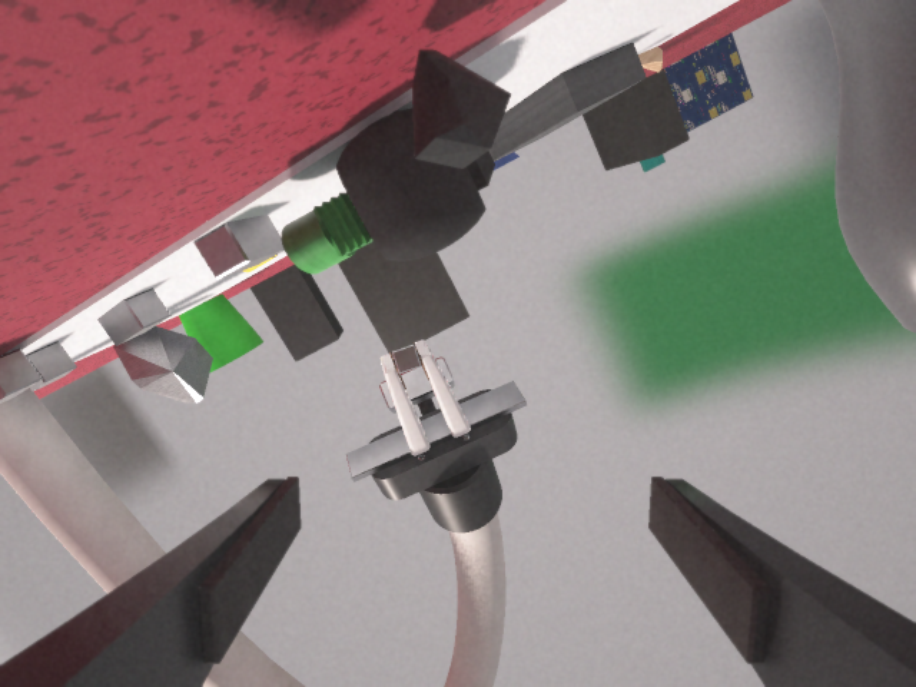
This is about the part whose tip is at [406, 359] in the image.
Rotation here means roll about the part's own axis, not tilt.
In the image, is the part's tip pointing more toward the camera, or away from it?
Toward
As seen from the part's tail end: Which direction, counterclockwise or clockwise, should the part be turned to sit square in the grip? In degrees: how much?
4° clockwise
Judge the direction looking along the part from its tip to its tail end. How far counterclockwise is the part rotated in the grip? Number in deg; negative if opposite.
-4
